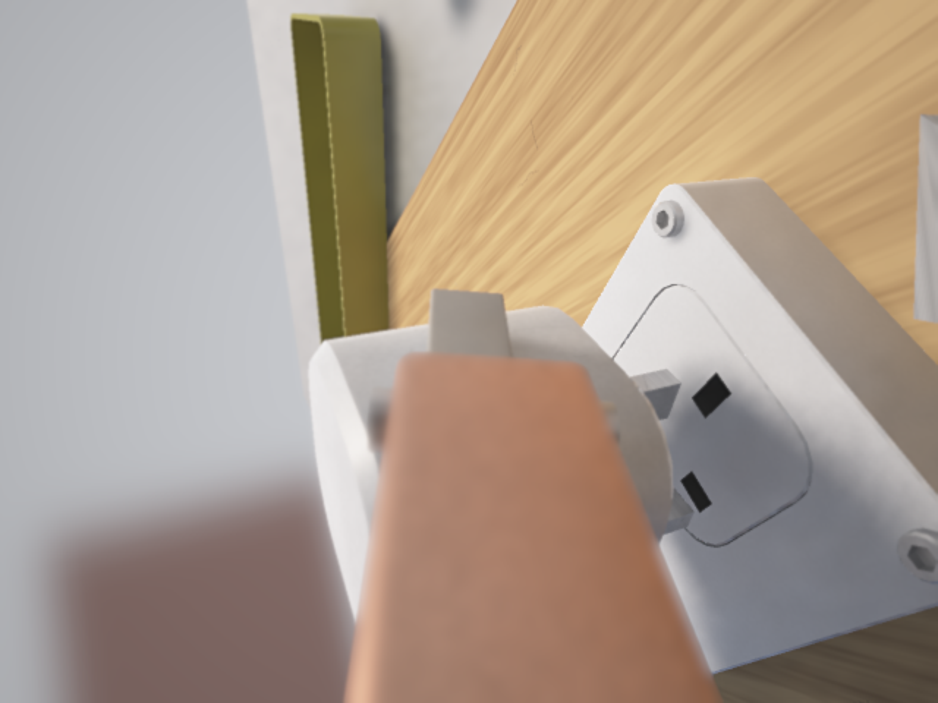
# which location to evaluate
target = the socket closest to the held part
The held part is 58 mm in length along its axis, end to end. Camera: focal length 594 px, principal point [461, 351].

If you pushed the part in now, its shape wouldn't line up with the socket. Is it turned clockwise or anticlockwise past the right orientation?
It's turned anticlockwise past it.
